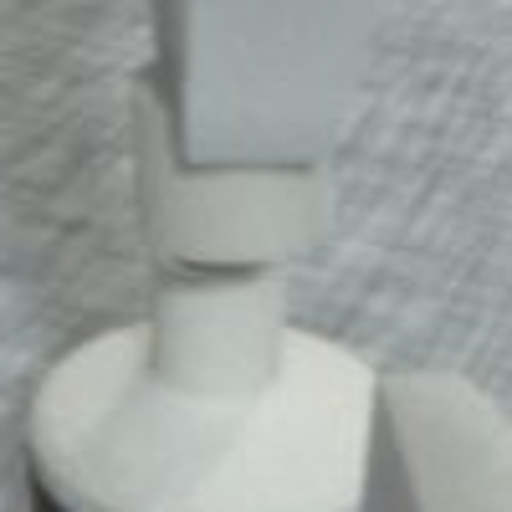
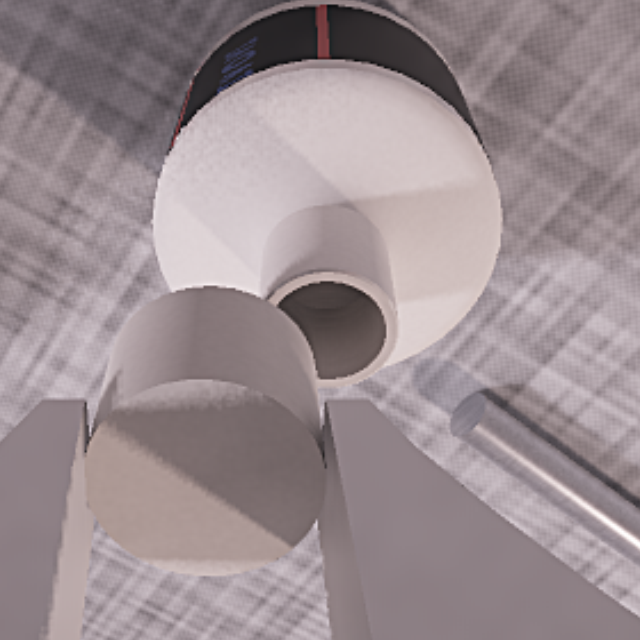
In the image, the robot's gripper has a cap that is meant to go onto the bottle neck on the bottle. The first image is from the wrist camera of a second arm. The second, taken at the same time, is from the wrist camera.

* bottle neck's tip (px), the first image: (218, 247)
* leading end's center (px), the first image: (234, 222)
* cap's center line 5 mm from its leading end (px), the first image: (231, 174)
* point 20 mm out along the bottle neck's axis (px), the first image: (221, 68)
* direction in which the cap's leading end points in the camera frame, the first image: [0.08, 0.95, 0.31]
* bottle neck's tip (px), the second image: (327, 331)
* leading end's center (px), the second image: (211, 376)
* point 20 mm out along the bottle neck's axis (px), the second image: (331, 472)
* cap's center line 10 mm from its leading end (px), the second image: (206, 444)
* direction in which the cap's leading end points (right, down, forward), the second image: [0.05, -0.40, 0.92]
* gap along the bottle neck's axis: 8.3 mm
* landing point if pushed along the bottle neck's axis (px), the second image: (219, 325)
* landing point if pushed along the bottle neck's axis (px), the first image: (232, 298)
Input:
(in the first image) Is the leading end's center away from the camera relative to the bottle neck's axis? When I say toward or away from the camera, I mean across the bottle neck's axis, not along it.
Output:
no
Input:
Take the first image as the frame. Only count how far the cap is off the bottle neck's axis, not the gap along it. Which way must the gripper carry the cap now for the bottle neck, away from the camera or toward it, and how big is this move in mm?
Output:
Away from the camera, 10.4 mm.
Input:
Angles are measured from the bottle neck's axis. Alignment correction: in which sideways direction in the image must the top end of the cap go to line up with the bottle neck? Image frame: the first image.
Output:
Right
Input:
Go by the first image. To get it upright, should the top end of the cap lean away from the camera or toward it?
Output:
toward
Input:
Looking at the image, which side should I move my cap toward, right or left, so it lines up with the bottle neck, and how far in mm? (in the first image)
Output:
Left, 1.5 mm
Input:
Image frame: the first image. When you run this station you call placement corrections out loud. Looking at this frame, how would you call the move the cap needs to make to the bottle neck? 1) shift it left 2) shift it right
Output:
1
